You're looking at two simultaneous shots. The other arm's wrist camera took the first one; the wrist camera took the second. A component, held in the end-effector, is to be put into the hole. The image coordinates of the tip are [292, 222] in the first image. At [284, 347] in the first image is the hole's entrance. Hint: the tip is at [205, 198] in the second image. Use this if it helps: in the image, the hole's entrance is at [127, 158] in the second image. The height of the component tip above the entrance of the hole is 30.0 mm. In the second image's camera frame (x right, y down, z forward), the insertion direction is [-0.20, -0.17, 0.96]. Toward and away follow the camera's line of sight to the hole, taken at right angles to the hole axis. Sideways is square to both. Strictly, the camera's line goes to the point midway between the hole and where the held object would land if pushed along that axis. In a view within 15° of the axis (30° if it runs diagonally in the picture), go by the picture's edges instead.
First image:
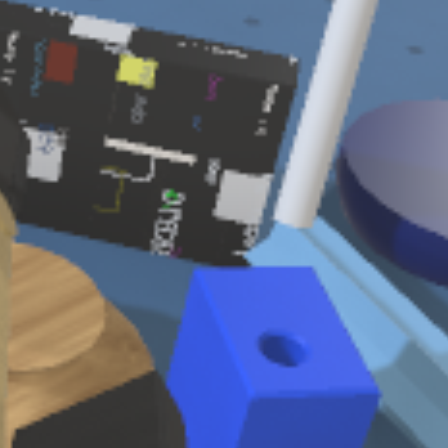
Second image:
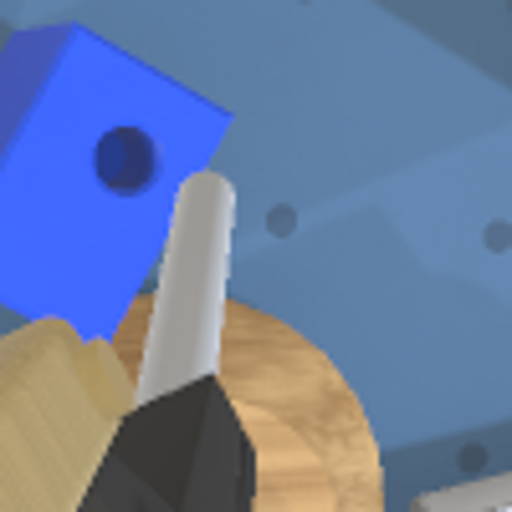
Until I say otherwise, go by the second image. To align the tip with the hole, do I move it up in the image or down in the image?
Up
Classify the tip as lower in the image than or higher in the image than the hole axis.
Lower
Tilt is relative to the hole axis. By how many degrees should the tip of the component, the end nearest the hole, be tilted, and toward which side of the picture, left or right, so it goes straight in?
18° to the left
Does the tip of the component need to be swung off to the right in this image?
No.
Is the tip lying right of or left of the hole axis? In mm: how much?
Right, 3 mm
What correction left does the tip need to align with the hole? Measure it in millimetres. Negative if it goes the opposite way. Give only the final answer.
3
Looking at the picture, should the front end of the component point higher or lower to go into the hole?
lower
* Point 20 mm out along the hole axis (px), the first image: [307, 270]
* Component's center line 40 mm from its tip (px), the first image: [352, 14]
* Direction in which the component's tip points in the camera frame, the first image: [-0.19, 0.94, 0.29]
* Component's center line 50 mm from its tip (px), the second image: [187, 314]
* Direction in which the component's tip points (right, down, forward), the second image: [0.12, -0.37, 0.92]
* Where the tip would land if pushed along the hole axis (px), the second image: [146, 189]
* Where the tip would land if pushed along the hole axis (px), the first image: [258, 340]
